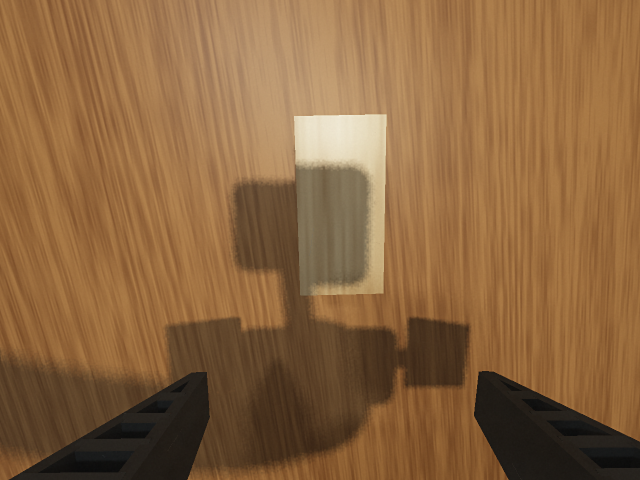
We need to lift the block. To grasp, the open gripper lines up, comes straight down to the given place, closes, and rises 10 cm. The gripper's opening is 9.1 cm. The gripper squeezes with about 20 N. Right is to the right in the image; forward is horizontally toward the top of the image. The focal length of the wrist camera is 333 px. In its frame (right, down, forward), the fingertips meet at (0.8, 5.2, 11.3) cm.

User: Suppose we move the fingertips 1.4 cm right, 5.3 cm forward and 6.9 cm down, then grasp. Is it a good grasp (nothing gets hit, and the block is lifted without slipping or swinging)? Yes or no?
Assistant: Yes

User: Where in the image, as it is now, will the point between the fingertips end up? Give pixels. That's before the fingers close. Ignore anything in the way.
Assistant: (361, 213)

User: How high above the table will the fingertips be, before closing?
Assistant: 1.0 cm

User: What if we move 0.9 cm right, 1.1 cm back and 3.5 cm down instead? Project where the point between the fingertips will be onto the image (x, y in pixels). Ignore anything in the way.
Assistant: (355, 365)
